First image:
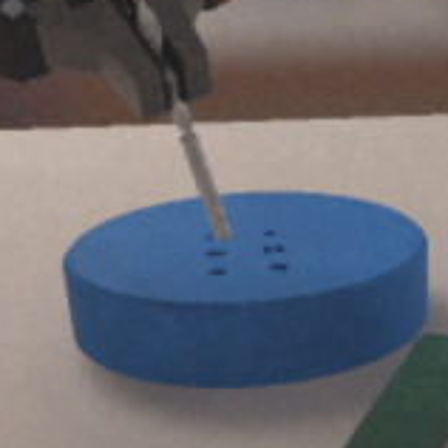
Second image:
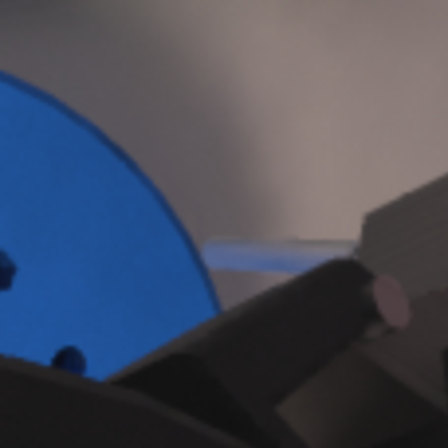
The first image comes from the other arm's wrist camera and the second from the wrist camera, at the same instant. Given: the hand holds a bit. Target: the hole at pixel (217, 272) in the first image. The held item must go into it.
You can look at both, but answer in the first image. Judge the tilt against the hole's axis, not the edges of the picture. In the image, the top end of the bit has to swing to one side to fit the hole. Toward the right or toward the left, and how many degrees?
Toward the right, 13°
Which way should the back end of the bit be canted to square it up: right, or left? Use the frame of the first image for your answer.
It should be canted right.
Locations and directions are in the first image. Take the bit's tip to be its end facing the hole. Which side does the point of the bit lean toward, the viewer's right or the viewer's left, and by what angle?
The viewer's right, 13°
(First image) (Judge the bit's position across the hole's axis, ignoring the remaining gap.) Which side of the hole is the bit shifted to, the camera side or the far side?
The camera side, 21 mm.
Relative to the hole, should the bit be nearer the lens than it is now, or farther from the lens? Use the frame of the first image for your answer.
Farther
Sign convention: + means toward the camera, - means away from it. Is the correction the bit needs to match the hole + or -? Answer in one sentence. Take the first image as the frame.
The correction is -.
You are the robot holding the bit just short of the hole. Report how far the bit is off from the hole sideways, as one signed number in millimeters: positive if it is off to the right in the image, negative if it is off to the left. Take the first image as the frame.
+2 mm
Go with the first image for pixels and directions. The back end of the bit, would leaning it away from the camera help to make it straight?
Yes
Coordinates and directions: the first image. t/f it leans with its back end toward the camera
true
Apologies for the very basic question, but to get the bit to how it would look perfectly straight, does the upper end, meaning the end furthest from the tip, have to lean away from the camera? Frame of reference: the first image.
Yes
